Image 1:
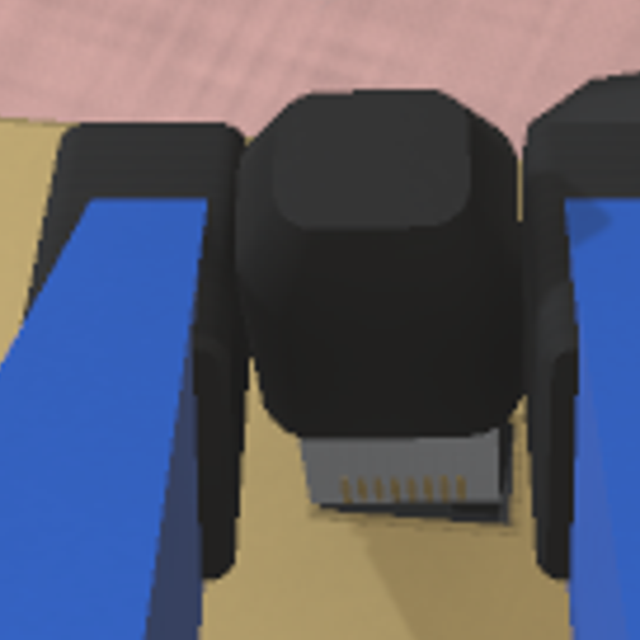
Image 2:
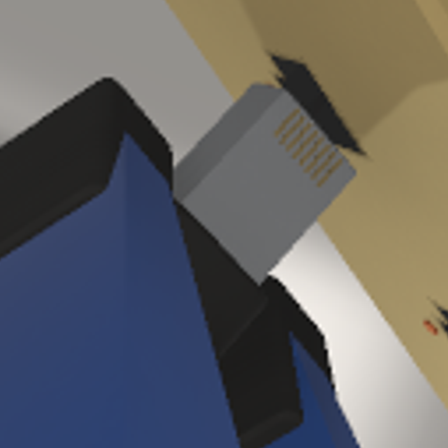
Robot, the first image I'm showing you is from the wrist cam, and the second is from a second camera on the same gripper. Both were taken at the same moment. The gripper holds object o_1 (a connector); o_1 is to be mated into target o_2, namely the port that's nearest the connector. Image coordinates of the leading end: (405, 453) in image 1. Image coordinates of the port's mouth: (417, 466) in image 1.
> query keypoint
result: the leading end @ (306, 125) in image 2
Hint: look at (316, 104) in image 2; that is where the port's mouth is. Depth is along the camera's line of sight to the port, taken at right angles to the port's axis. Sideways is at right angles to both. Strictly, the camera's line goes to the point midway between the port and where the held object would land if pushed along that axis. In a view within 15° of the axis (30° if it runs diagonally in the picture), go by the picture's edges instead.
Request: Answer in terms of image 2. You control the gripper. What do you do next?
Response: Swing the connector's tail end 4° up in the image and 3° towards the camera, pivoting on its leading end. Roll it 4° clockwise, as seen from its tail end. Move the connector 0.09 cm up in the image. Then slide it straight in.
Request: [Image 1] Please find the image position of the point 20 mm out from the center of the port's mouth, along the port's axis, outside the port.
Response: (433, 323)
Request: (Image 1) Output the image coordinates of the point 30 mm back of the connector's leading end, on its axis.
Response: (378, 217)
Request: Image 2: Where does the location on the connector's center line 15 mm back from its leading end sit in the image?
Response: (203, 239)
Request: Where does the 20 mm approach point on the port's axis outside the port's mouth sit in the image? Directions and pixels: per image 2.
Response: (169, 242)
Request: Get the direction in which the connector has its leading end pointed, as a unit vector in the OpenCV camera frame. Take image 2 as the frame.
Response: [0.68, -0.69, 0.26]
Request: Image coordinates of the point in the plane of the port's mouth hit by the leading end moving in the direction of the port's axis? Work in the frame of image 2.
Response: (322, 111)
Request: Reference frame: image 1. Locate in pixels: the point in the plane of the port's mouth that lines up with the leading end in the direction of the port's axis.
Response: (403, 467)
